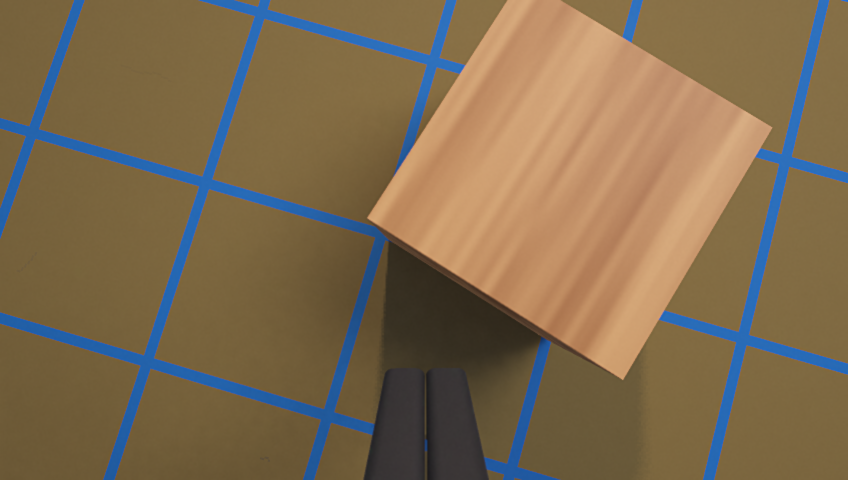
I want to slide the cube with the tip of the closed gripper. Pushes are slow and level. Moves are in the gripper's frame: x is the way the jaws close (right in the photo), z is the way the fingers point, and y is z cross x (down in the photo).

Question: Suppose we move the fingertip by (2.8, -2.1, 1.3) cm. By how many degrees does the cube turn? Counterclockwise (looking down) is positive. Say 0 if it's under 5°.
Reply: 17
